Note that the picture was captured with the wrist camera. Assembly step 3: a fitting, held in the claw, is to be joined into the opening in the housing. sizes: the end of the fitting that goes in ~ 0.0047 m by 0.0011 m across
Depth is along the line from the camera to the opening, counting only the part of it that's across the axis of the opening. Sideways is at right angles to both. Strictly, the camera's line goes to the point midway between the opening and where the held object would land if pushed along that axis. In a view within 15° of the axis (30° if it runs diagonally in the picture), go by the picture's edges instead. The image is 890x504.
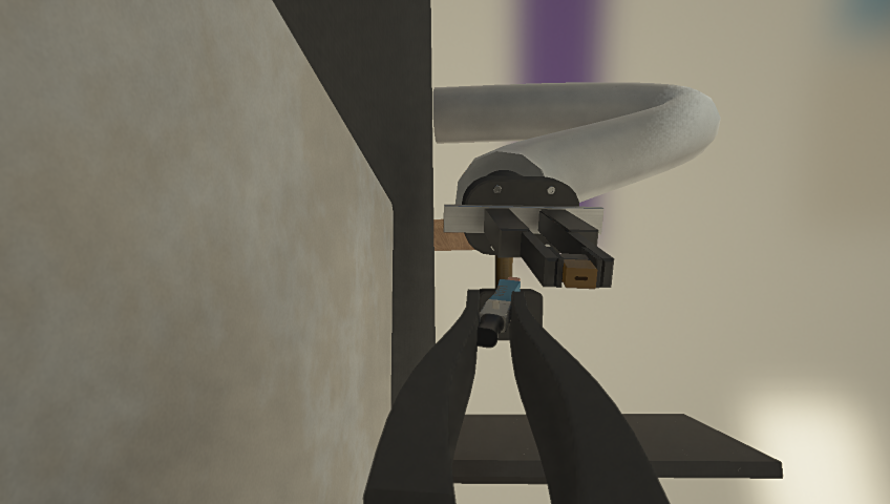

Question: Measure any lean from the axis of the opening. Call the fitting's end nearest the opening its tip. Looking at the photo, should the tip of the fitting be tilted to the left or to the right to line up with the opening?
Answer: To the left.
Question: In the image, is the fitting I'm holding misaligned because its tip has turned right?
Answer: Yes
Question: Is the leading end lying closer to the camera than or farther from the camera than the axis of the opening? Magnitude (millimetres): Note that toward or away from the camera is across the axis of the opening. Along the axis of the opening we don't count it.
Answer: closer, 10.9 mm
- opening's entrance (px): (581, 278)
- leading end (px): (514, 278)
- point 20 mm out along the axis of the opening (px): (591, 294)
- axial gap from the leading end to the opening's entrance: 3.0 mm
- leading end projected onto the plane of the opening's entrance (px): (513, 276)
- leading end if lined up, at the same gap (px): (582, 280)
